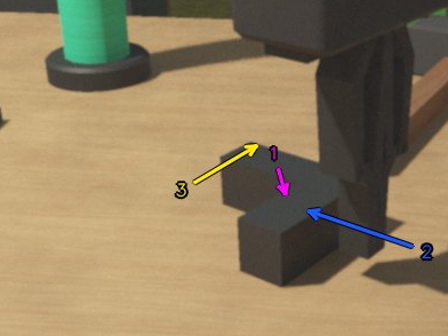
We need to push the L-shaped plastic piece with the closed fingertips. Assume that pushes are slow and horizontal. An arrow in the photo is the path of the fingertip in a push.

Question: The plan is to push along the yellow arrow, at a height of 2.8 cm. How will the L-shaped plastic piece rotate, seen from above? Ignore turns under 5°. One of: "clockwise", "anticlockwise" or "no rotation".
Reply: clockwise
